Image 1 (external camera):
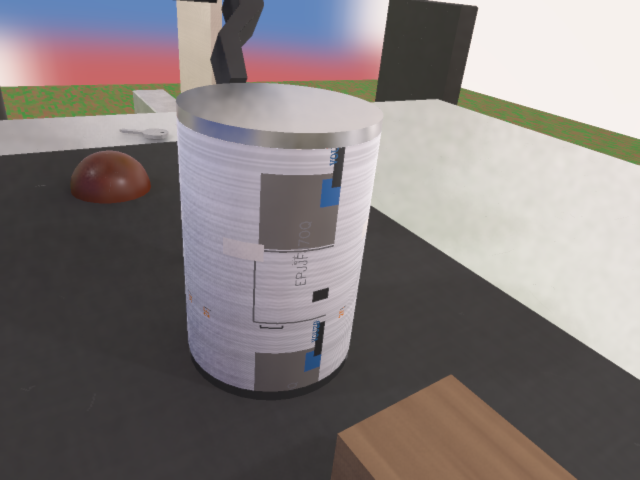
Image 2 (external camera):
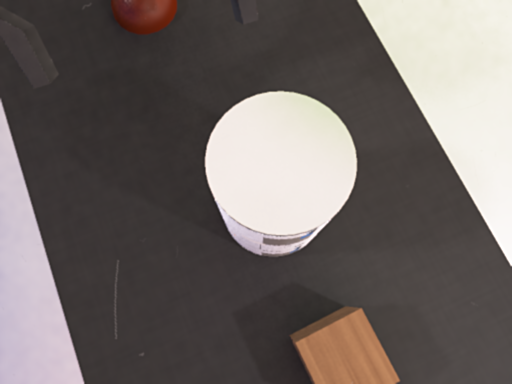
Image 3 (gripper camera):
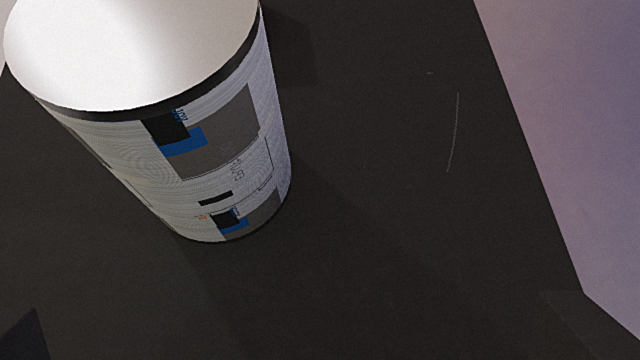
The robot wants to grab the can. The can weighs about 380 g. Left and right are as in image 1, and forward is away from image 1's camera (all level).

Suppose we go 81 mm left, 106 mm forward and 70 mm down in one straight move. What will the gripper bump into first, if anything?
Nothing
